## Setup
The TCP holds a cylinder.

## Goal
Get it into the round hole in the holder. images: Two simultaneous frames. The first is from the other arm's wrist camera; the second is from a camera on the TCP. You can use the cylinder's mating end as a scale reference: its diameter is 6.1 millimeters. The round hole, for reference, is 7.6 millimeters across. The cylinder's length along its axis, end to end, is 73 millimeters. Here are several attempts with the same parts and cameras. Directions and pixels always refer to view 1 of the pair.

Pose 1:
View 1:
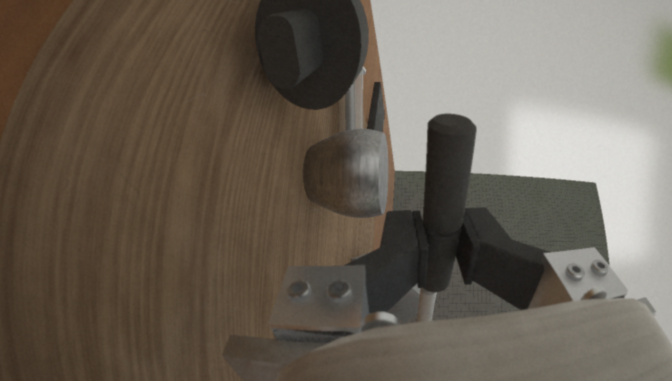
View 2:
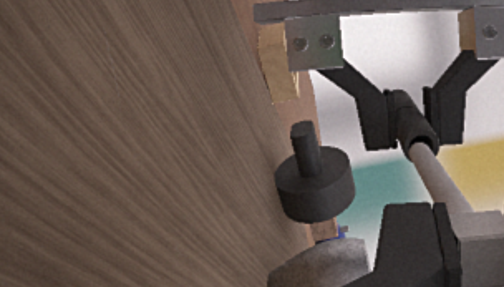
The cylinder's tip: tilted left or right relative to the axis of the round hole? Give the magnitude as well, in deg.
Left, 1 deg
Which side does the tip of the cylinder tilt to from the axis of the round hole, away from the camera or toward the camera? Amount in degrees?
Away, 6 deg
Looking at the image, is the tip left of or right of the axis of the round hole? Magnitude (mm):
Left, 1.4 mm

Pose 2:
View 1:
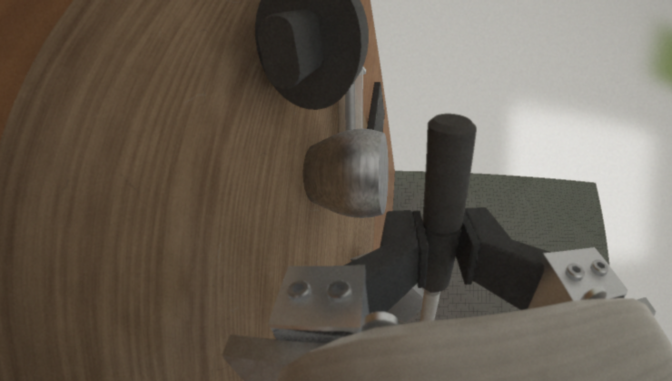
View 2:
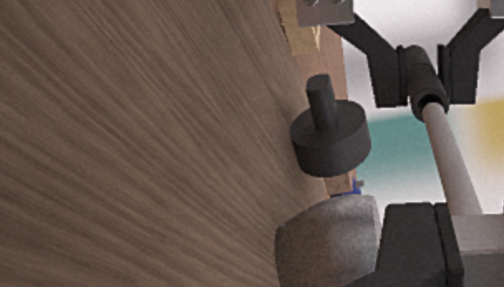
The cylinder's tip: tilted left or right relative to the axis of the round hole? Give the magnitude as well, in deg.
0 deg
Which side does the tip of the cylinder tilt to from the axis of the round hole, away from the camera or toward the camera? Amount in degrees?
0 deg
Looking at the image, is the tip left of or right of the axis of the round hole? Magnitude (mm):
0.0 mm

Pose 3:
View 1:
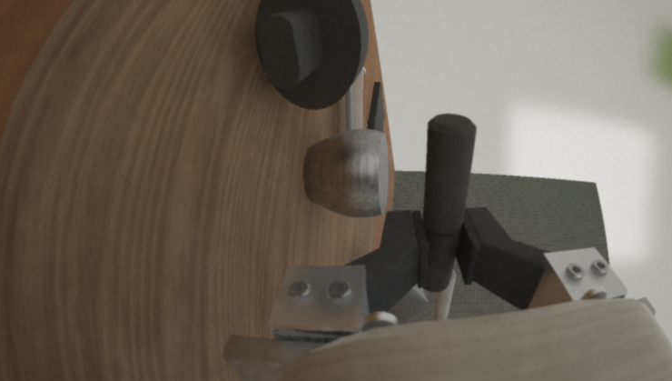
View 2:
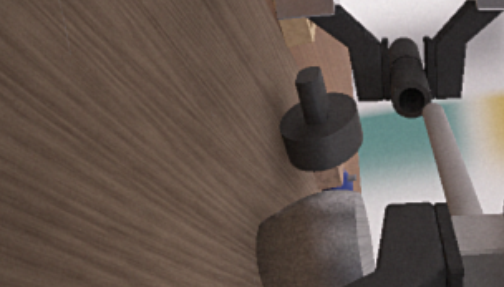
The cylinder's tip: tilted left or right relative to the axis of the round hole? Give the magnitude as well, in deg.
Left, 2 deg
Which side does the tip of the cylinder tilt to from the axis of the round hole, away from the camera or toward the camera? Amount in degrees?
0 deg
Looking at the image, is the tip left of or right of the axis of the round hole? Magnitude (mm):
Right, 4.6 mm

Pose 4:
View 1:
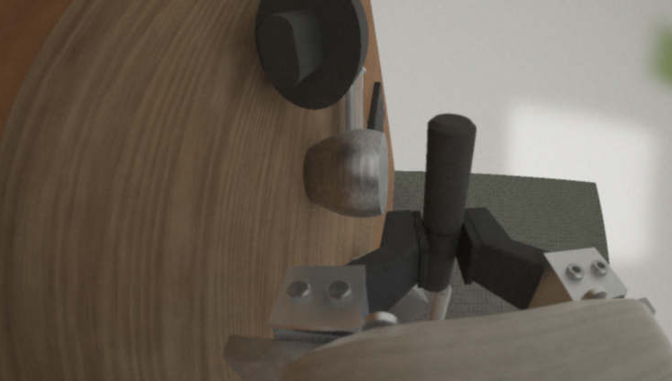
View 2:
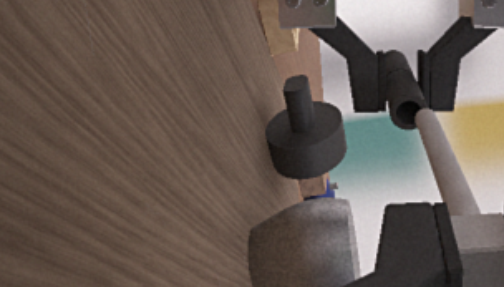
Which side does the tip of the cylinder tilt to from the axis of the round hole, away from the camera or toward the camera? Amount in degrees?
Away, 2 deg
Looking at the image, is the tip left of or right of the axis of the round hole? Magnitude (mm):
Right, 4.0 mm

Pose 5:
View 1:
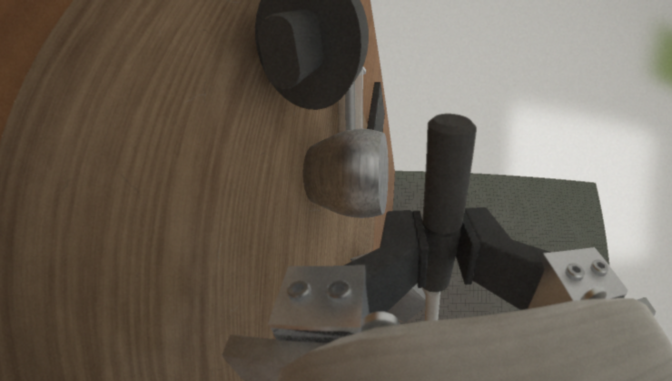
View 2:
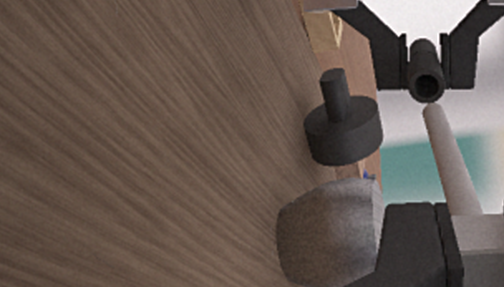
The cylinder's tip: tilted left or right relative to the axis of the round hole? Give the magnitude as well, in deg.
Left, 4 deg
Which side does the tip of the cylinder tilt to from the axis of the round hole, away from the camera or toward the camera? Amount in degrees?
Toward, 4 deg
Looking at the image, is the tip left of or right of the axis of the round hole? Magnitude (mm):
Right, 0.1 mm

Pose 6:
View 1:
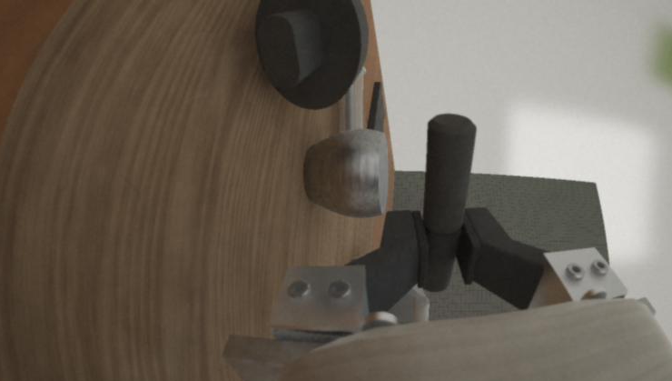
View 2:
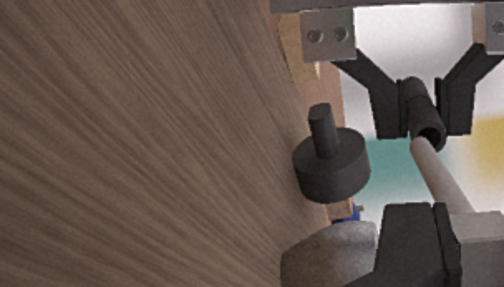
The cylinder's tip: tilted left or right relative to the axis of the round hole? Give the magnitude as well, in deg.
Left, 4 deg
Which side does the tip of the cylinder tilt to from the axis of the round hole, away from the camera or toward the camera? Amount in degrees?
Away, 6 deg
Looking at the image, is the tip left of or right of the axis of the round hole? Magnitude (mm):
Left, 3.7 mm
